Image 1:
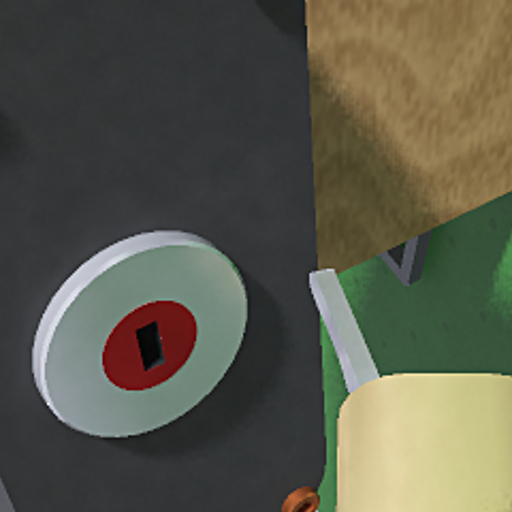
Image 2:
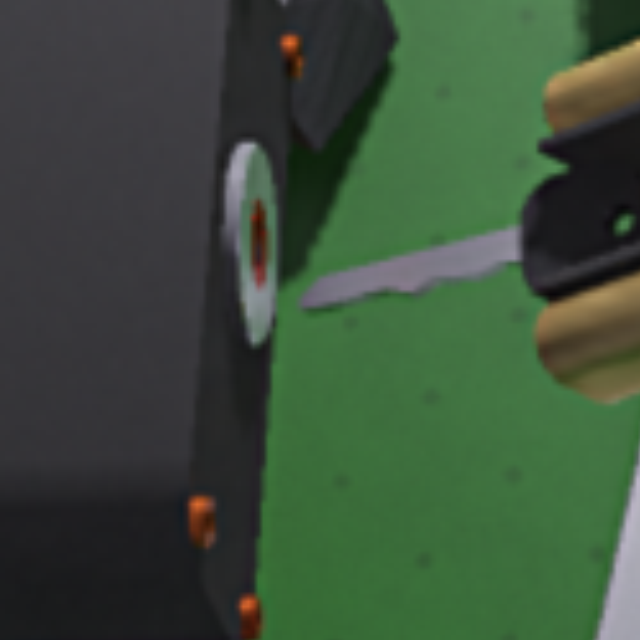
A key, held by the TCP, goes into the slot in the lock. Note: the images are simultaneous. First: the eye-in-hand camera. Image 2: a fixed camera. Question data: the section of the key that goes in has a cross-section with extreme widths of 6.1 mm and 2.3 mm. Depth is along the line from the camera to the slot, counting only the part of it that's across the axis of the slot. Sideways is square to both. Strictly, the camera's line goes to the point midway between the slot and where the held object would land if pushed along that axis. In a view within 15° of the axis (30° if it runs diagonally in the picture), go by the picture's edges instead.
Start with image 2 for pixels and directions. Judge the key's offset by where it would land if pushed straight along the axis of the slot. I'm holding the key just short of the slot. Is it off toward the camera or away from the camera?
It's off away from the camera.

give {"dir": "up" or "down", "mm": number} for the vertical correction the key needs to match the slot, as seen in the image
{"dir": "up", "mm": 8.4}

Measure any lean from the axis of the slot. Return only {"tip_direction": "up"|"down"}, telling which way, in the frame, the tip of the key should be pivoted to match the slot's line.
{"tip_direction": "up"}

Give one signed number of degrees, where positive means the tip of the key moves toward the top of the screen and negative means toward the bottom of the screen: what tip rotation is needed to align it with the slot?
12

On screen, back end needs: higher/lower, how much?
Lower, 12°

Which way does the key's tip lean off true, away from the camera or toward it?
Away
